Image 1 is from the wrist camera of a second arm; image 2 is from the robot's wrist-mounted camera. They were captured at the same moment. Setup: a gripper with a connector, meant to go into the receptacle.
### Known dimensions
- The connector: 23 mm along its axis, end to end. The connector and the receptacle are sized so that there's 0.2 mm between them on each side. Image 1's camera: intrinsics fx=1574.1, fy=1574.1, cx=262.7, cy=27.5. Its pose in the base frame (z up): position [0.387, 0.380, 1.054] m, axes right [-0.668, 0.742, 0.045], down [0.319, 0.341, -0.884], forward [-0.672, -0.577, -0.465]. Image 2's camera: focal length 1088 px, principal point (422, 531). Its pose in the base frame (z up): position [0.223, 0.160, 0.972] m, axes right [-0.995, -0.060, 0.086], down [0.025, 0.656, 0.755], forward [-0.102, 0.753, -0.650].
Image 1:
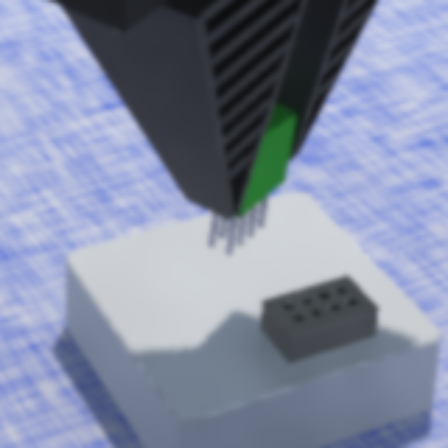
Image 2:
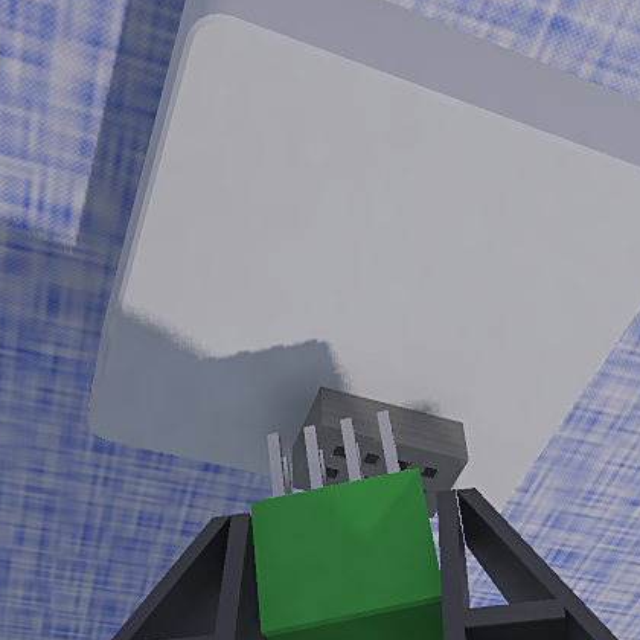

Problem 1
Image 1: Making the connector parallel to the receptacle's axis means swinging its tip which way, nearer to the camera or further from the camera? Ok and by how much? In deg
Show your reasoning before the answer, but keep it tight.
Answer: Tip at (236, 236)
10 mm back along its center line: (243, 186)
If it were straight, that would be at (238, 187)
The difference has a component of 1.0 px further from the camera
At about 3.31 px/mm, that's 1.0 / 3.31 = 0.3 mm
Its rear end leans asin(0.3 / 10) = 2° that way, so its tip points nearer to the camera
Final answer: 2° further
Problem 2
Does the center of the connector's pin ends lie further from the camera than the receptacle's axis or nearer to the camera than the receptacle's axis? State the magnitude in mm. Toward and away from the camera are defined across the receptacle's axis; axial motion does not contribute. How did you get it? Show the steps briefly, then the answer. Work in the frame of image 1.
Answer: Image 1: tip at (236, 236), receptacle at (320, 303)
Image 2: tip at (332, 438), receptacle at (380, 474)
Let g be the gap along the axis, d the offset away from image 1's camera, and s the offset to the right in image 1
s ≈ -14.9 mm
In image 1 it looks 10.1 mm out along the axis: 0.79 g + 0.61 d + 0.02 s = 10.1
In image 2 it looks -3.8 mm out along the axis: 0.72 g - 0.39 d + 0.57 s = -3.8
Solving: g = 9.3 mm, d = 5.1 mm
Final answer: 5.1 mm further
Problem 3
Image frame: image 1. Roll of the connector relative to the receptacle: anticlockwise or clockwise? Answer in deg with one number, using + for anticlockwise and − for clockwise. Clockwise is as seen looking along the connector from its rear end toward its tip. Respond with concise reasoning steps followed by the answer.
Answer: Across its tip, its midline runs from (225, 231) to (248, 241)
Matched to the receptacle, that would run from (230, 229) to (242, 243)
So it's rolled about 31° anticlockwise
Final answer: 31
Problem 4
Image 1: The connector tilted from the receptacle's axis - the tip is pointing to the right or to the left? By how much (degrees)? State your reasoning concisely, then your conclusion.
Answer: Tip at (236, 236)
10 mm back along its center line: (243, 186)
If it were straight, that would be at (238, 187)
The difference has a component of 4.9 px to the right
At about 5.95 px/mm, that's 4.9 / 5.95 = 0.8 mm
Its rear end leans asin(0.8 / 10) = 5° that way, so its tip points to the left
Final answer: 5° left
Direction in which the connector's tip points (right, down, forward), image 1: [-0.13, 0.89, 0.44]
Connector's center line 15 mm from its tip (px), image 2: (350, 563)
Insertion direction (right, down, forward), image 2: [-0.09, -0.75, 0.65]
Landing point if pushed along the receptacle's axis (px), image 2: (329, 374)
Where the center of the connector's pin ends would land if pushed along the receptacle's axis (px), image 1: (234, 280)
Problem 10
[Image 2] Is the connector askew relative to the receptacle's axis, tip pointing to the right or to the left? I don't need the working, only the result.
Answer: Left
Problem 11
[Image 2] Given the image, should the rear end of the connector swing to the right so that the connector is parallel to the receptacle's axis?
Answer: No
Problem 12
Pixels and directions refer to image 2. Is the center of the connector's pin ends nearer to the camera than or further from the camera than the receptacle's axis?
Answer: Nearer
